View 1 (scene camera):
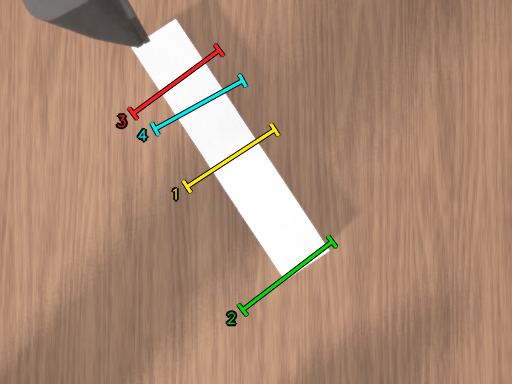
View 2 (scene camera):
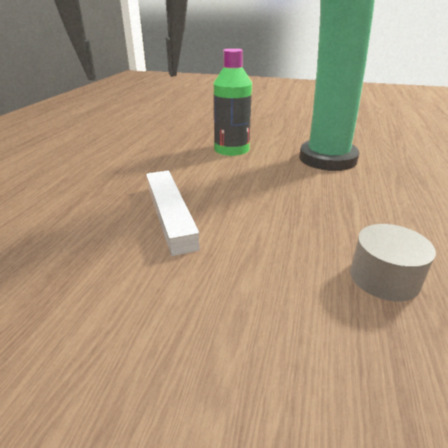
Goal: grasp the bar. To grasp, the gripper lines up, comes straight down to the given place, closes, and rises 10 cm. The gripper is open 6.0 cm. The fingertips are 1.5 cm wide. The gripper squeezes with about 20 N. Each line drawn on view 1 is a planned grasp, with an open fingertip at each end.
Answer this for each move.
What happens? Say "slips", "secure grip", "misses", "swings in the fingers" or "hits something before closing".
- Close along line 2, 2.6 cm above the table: misses
